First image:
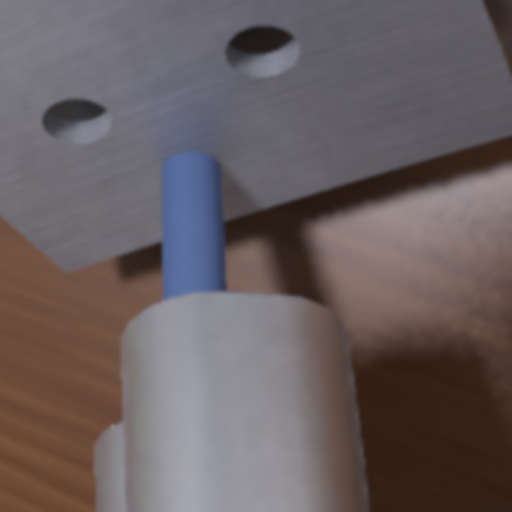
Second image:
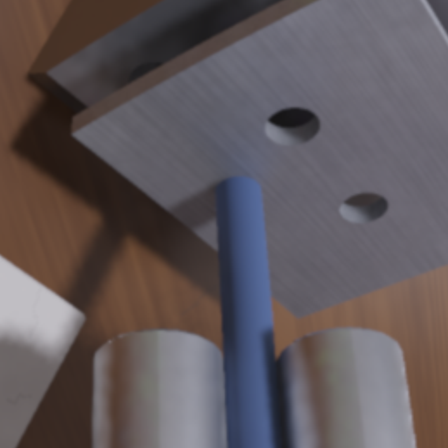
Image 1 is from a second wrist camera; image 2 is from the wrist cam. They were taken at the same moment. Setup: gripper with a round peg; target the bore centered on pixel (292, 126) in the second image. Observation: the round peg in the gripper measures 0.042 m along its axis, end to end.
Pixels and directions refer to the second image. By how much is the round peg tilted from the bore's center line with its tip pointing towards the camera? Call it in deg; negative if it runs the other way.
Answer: -1
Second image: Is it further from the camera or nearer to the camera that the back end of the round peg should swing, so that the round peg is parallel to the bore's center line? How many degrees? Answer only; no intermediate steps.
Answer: 1 degree further
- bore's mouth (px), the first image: (77, 121)
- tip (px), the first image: (191, 170)
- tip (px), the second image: (238, 191)
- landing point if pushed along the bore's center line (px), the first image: (190, 168)
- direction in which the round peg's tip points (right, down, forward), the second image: [0.00, -0.90, 0.43]
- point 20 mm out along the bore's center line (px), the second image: (317, 308)
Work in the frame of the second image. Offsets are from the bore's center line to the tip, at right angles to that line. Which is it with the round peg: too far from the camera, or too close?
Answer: Too far from the camera, 8.4 mm.
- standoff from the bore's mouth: 0.2 mm
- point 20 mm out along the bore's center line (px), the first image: (72, 356)
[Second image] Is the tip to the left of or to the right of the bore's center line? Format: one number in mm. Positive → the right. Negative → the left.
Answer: -6.0
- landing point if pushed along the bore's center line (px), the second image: (237, 190)
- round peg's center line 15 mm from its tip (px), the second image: (246, 317)
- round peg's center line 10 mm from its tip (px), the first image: (194, 277)
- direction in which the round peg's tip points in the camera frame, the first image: [0.02, -0.92, 0.40]
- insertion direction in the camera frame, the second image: [-0.01, -0.91, 0.42]
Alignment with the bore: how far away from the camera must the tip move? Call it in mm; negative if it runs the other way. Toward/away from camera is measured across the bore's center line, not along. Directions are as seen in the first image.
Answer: -5.8
